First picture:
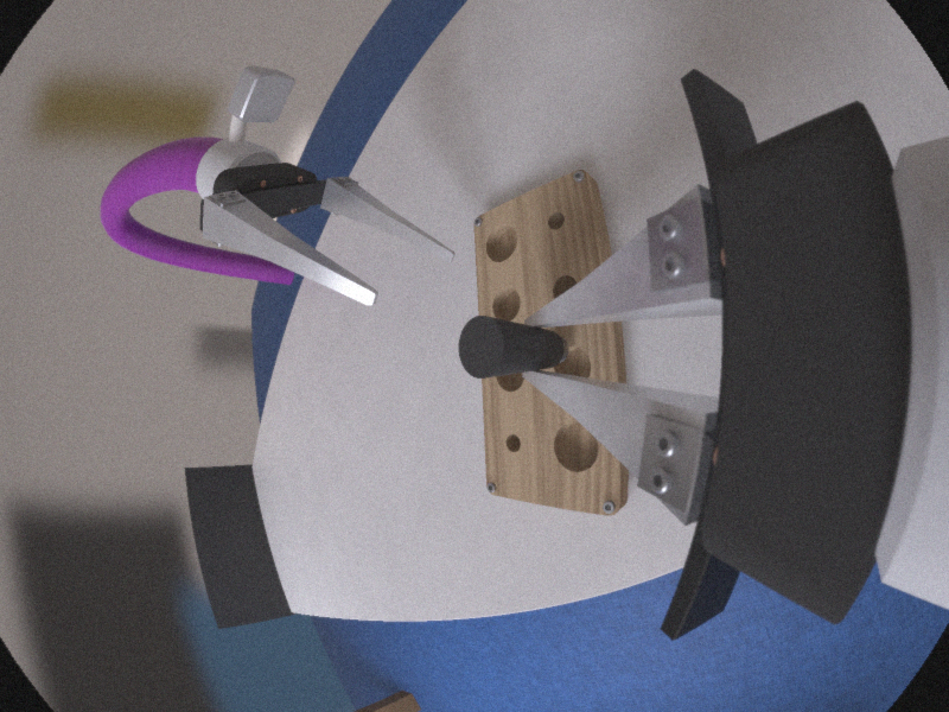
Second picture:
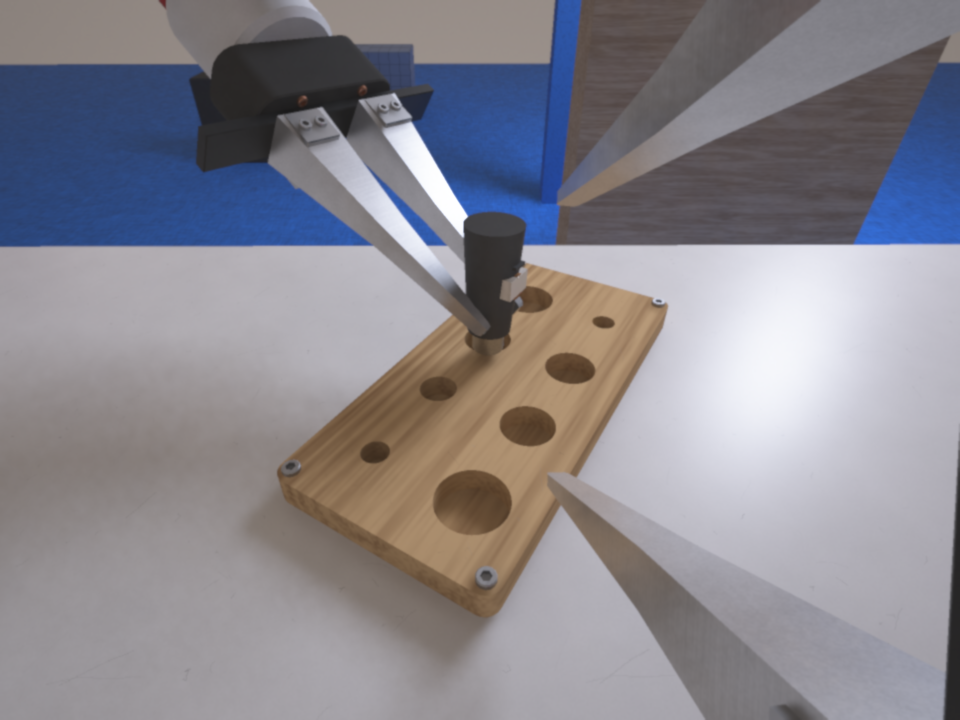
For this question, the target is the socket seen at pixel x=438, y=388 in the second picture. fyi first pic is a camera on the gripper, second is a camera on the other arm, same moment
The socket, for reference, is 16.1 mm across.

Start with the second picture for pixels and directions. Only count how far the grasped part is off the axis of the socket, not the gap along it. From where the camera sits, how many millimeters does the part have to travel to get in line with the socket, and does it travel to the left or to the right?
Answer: 22.2 mm, to the left

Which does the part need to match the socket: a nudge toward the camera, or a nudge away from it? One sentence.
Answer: It needs a nudge toward the camera.

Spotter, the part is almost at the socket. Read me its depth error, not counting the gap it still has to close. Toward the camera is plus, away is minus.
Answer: -24.9 mm

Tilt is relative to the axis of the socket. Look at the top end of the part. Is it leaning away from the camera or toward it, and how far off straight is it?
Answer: Away from the camera, 2 degrees

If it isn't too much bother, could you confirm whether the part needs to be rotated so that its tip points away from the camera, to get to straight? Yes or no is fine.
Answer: Yes

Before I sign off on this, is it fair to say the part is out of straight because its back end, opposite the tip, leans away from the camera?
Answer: Yes
